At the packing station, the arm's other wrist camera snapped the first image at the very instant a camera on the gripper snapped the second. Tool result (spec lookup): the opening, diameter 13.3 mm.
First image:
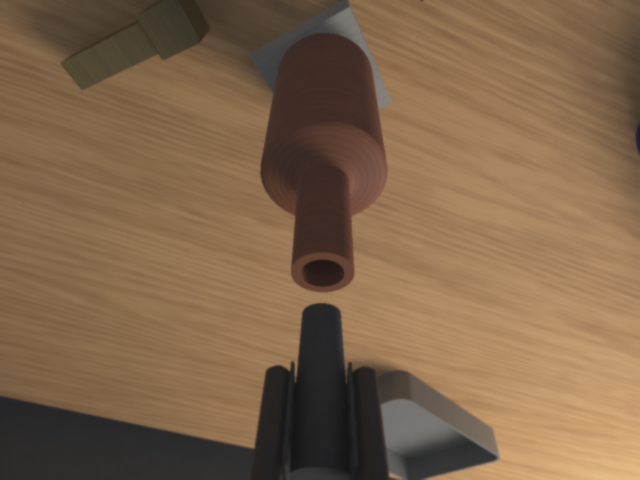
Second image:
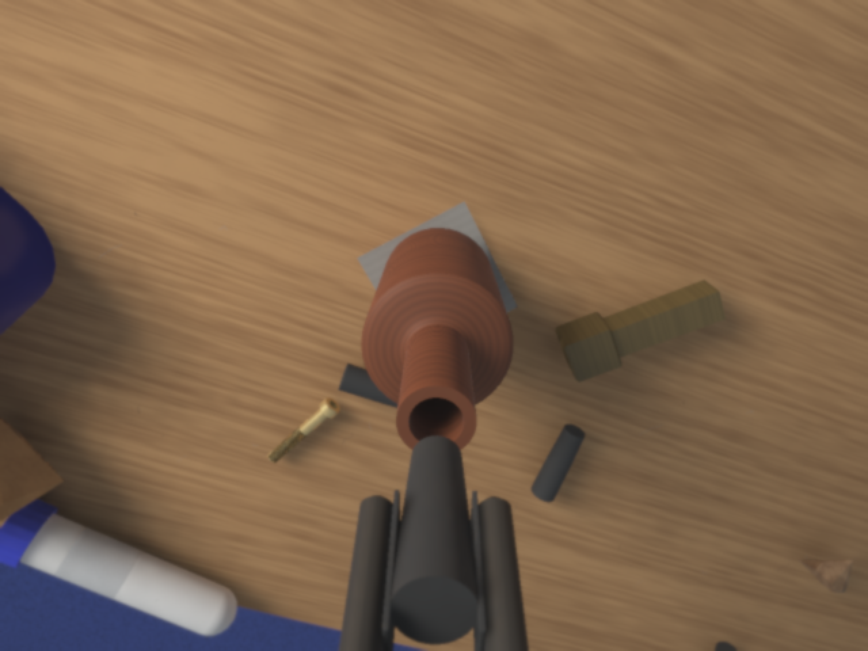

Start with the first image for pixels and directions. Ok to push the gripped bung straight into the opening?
Yes. It's lined up and straight, so slide it straight in.
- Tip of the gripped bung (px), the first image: x=321, y=314
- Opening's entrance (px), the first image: x=322, y=273
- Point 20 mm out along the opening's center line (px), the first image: x=321, y=331
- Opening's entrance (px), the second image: x=436, y=422
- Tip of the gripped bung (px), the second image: x=436, y=457
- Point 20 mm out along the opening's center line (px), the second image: x=435, y=471
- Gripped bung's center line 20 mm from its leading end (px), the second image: x=435, y=519
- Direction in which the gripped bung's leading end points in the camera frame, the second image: [0.01, -0.34, 0.94]
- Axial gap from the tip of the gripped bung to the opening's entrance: 14.6 mm
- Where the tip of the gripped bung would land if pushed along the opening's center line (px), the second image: x=436, y=423
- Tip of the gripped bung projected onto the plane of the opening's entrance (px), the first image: x=322, y=273
